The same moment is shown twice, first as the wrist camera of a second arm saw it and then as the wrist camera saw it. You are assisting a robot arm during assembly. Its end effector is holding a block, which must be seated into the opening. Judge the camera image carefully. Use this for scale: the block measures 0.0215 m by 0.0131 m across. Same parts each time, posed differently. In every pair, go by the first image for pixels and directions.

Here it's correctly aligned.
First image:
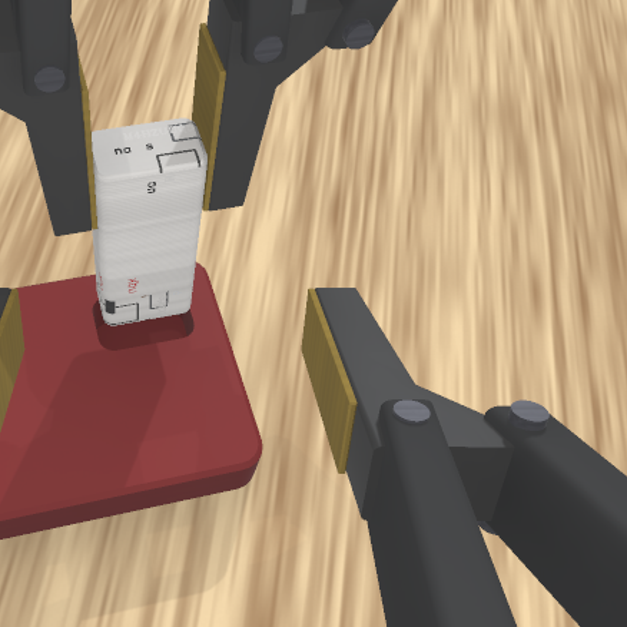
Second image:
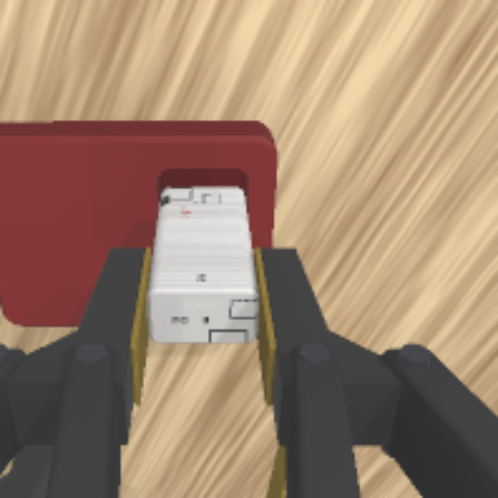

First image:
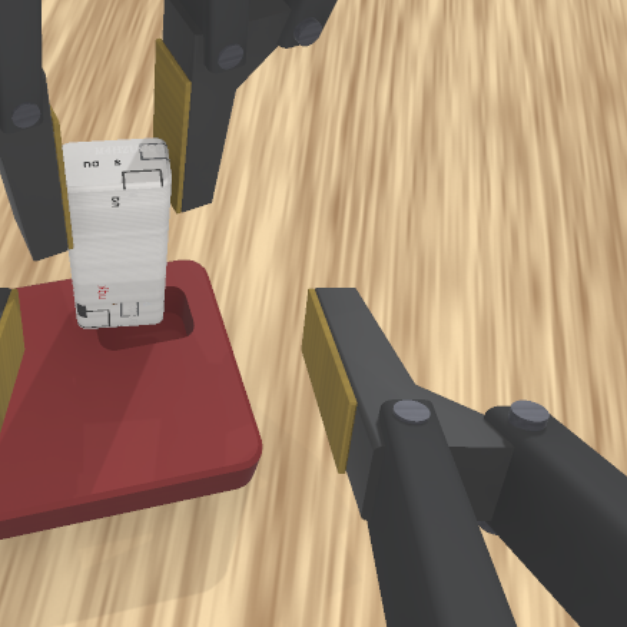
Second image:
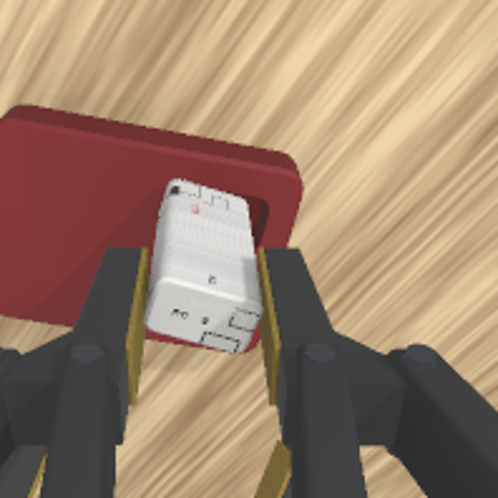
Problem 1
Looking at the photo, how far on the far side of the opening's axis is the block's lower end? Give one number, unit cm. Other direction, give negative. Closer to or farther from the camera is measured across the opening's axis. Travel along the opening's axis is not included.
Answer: 0.19
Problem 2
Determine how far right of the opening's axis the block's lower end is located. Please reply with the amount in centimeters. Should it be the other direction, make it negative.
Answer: -0.60
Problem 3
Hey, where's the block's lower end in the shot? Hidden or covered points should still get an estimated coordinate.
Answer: [119, 306]

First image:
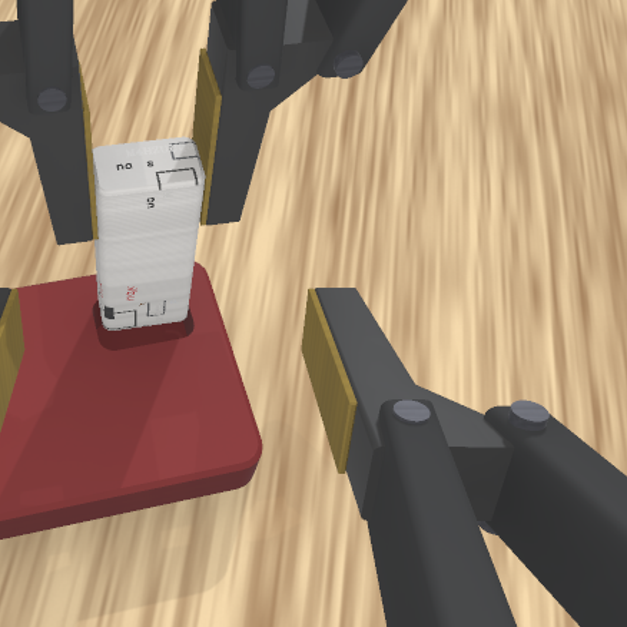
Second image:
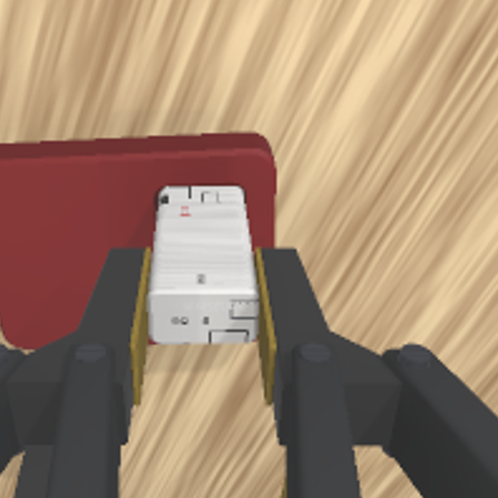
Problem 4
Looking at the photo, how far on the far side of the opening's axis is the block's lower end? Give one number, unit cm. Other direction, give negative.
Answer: 0.22
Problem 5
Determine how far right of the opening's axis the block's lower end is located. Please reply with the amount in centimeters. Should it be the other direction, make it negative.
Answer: -0.03
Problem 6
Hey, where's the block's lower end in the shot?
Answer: [142, 305]

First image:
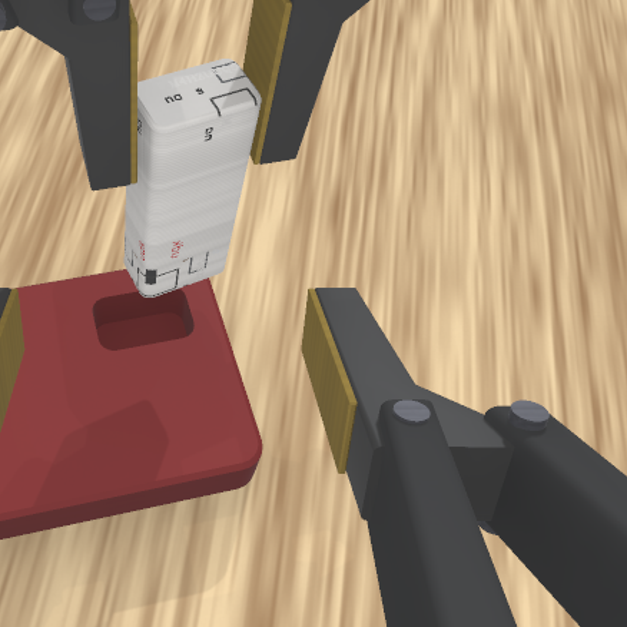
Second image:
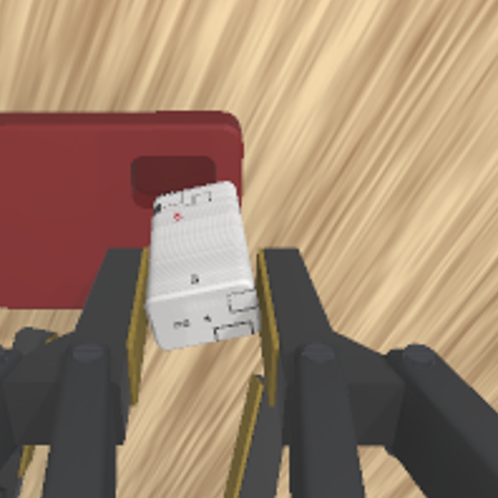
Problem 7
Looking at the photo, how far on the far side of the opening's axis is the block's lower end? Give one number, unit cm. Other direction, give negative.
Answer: 0.20
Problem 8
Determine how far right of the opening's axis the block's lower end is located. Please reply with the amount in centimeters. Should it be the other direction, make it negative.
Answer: 0.70
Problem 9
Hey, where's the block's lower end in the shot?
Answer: [174, 266]

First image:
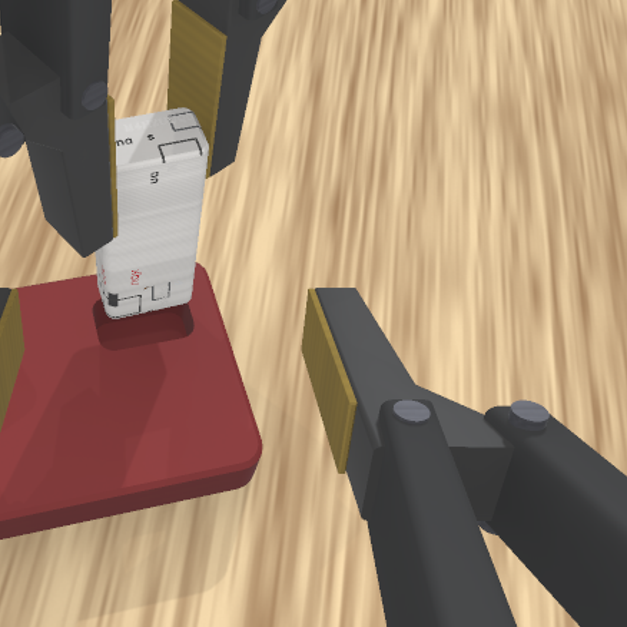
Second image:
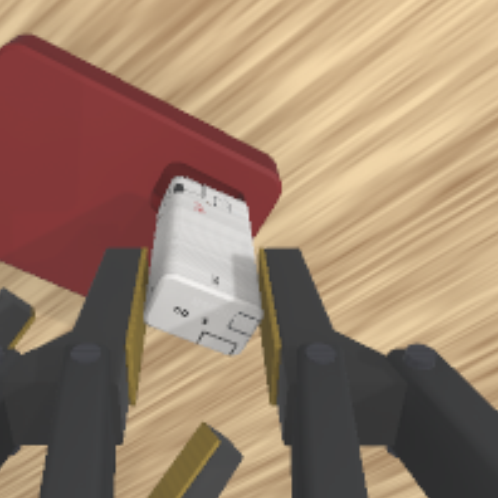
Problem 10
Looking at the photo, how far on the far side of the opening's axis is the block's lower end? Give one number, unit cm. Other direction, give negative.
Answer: 0.22
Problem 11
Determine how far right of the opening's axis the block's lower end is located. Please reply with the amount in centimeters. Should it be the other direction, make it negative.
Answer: 0.02
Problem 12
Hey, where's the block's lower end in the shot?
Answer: [144, 291]

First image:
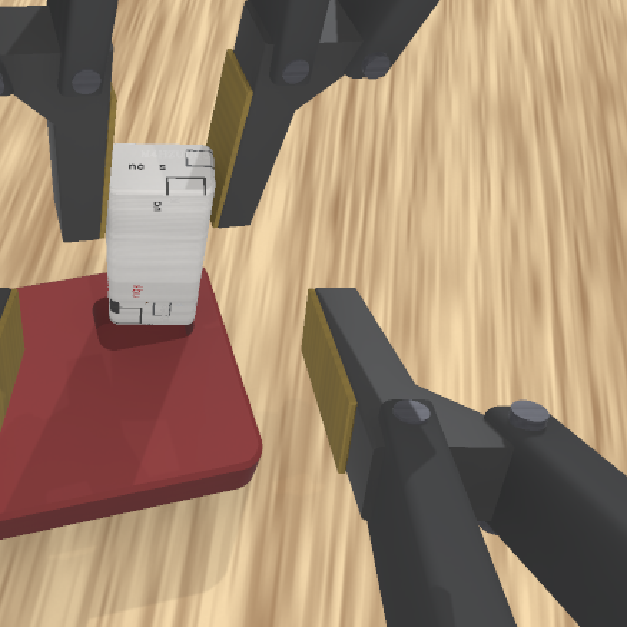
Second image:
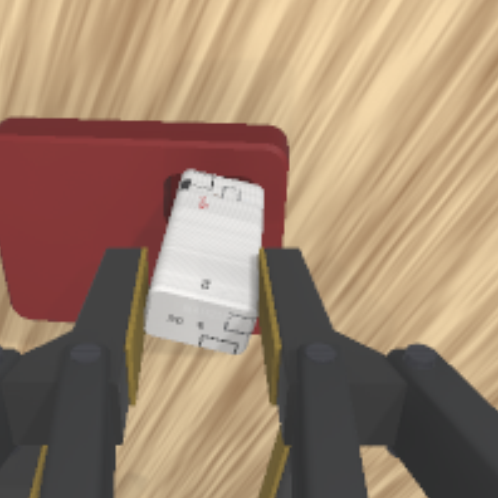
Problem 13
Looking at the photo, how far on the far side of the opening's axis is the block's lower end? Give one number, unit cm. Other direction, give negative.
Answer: 0.31
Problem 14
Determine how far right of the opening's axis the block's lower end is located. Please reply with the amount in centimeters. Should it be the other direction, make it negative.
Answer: 0.21
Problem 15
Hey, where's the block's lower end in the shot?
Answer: [151, 303]
